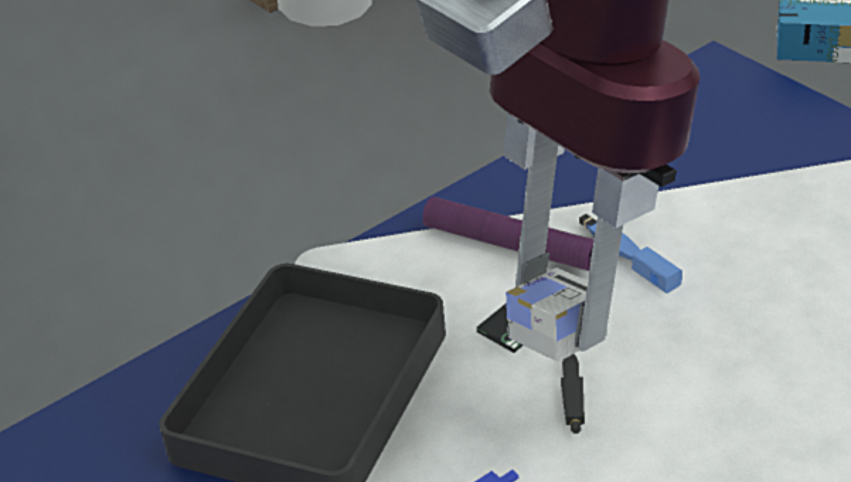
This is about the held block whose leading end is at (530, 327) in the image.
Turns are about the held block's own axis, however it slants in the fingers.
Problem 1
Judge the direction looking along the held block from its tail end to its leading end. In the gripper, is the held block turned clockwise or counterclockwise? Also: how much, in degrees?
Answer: 12.1 degrees clockwise
